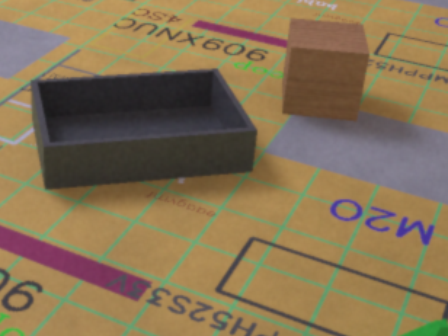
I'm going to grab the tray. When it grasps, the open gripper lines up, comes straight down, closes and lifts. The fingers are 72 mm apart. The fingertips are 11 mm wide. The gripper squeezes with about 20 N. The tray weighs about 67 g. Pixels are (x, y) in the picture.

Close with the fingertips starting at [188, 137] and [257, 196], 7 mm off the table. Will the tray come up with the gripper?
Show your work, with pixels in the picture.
Way in: clear.
The fingers overlap it by 22 mm from their tips.
Width at the pads: 7 mm
Once gripped, the pads press on it head-on.
Weight: about 67 g
Center of mass: [137, 131], 58 mm horizontally from the middle of where it's gripped
The pads can hold that.
Answer: Yes.
